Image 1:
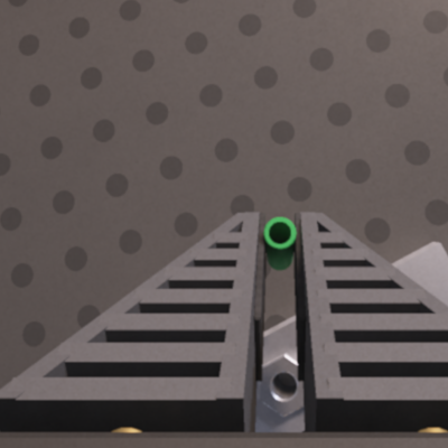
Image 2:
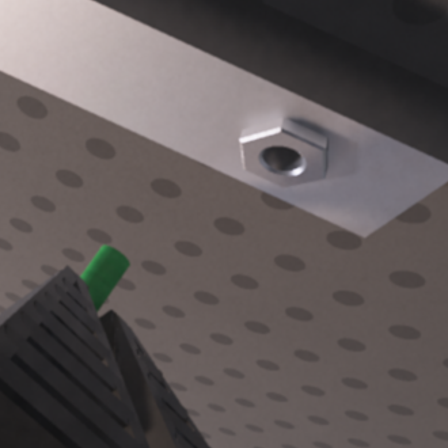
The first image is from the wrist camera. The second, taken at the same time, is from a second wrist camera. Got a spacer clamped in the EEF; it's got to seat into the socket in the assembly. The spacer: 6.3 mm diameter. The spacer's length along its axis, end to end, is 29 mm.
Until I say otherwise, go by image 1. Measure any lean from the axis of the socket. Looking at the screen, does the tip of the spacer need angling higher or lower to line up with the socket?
Higher
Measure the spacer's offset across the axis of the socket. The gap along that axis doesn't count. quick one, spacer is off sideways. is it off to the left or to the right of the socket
to the right
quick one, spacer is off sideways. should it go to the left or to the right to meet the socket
to the left
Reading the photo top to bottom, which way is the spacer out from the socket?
Toward the top
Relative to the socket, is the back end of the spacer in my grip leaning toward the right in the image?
Yes
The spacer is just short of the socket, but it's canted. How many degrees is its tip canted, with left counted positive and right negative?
+7°
